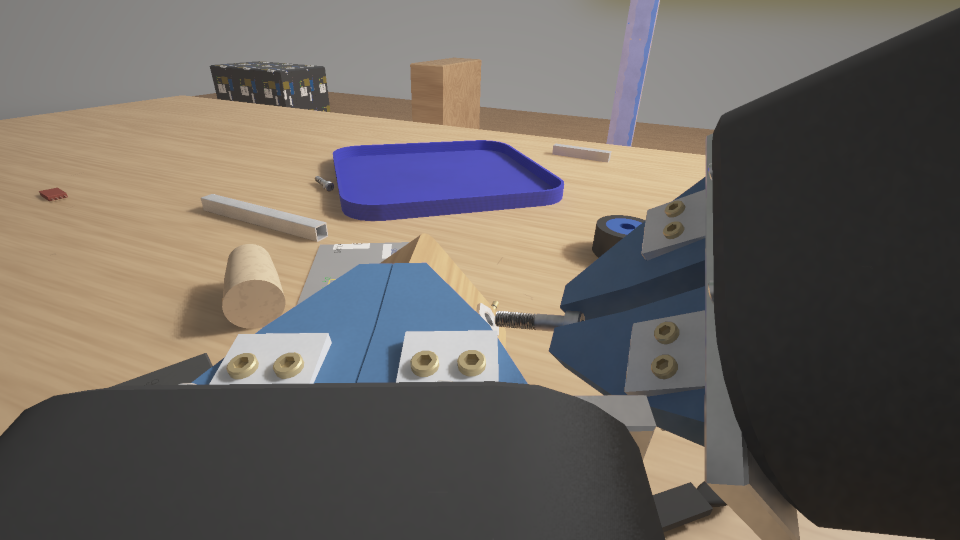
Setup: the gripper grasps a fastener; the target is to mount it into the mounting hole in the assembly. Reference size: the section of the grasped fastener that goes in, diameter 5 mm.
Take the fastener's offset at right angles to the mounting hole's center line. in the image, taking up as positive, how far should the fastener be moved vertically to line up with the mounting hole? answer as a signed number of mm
+1.2 mm
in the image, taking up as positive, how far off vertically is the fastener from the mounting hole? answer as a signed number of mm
-1.2 mm
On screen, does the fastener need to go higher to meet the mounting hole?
Yes
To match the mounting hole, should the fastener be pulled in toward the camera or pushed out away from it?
Pushed out
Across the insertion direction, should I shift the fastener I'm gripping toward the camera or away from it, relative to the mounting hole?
I should shift it away from the camera.
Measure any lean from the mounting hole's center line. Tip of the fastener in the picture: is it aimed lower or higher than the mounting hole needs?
higher
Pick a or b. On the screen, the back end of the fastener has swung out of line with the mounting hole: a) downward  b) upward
a
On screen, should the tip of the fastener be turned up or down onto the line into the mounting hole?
down
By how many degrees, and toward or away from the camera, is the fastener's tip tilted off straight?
6 degrees, away from the camera.
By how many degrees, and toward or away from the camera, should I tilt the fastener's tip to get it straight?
6 degrees, toward the camera.
